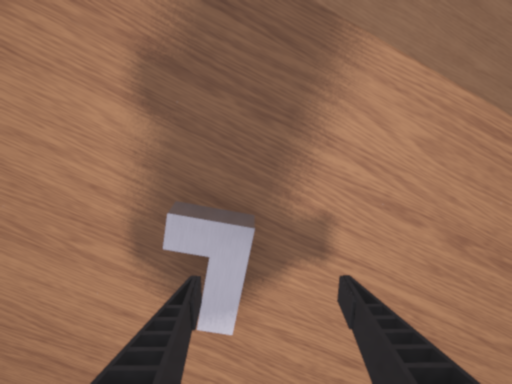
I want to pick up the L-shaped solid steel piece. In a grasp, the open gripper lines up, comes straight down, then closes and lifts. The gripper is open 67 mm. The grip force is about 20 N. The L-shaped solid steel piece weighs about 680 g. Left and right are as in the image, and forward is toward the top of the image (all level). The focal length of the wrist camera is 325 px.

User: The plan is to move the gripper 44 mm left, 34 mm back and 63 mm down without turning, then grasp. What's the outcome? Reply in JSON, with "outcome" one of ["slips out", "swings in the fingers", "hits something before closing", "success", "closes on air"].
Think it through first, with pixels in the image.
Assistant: Open fingertips: [153, 279] and [249, 278]
Their height above the table: 31 mm
Way in: clear.
Between the pads: nothing. They close 4 mm short of it.
Answer: {"outcome": "closes on air"}

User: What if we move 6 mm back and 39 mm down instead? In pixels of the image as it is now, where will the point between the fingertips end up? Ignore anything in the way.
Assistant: [266, 260]

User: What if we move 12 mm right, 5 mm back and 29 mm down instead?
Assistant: [288, 267]

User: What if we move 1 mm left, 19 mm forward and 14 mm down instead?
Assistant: [266, 240]

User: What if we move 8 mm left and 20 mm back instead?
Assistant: [254, 323]

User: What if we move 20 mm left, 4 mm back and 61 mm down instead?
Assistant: [235, 242]

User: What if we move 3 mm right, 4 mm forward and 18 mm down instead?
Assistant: [273, 263]

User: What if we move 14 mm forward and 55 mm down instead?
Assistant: [265, 220]
